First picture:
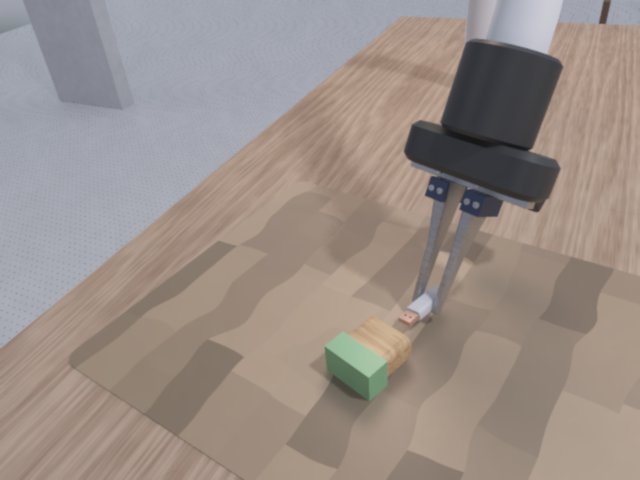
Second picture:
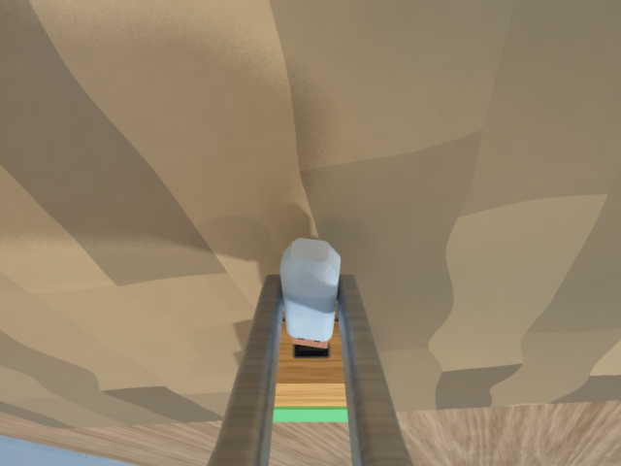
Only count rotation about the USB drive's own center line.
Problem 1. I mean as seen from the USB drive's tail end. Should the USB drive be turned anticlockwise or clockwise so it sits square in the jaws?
Anticlockwise
